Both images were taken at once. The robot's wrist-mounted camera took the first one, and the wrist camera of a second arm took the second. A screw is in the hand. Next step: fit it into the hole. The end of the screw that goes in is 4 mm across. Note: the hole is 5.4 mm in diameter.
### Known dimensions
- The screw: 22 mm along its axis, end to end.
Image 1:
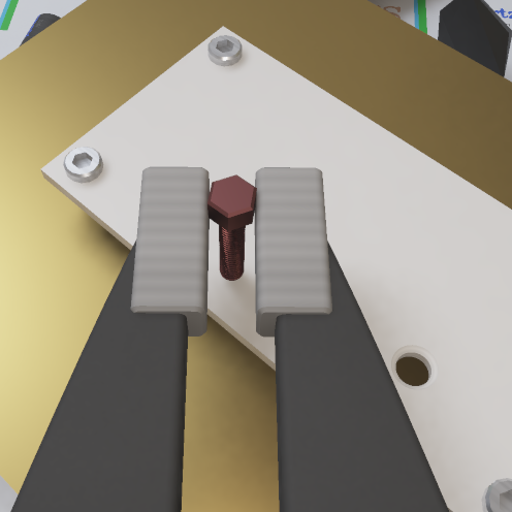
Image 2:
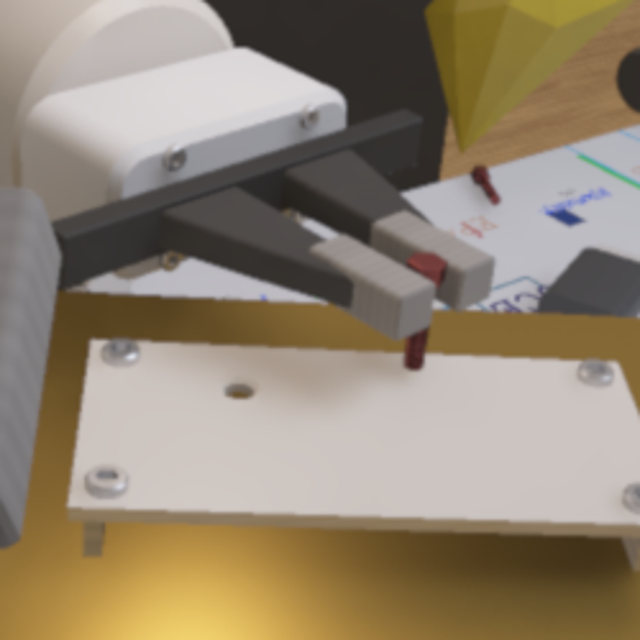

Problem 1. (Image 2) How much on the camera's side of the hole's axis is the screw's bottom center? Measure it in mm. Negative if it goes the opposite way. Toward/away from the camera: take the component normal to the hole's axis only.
-10.4
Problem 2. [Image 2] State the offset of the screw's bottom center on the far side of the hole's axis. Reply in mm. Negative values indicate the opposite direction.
10.4
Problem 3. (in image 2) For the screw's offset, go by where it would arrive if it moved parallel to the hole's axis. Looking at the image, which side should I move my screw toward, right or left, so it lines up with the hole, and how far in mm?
Left, 30.1 mm
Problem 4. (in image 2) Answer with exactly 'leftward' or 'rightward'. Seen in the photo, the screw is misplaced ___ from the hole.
rightward
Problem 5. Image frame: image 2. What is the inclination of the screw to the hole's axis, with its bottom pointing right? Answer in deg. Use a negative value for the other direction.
0
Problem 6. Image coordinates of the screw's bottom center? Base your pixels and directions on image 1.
(231,270)
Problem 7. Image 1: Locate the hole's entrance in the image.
(414,367)
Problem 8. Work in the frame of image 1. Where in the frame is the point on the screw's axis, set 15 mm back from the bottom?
(232,220)
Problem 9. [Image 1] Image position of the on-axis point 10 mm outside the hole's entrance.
(430,341)
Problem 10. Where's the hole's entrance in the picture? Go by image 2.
(239,388)
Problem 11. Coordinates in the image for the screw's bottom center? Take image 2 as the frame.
(413,365)
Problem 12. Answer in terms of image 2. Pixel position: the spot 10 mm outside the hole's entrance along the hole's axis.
(242,339)
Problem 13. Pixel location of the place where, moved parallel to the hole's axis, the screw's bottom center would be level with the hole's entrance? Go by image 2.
(412,374)
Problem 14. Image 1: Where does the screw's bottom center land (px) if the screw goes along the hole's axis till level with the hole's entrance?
(231,275)
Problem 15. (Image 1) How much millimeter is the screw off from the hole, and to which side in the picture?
31.0 mm to the left
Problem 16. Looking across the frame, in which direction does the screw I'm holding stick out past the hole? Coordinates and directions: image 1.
To the left.
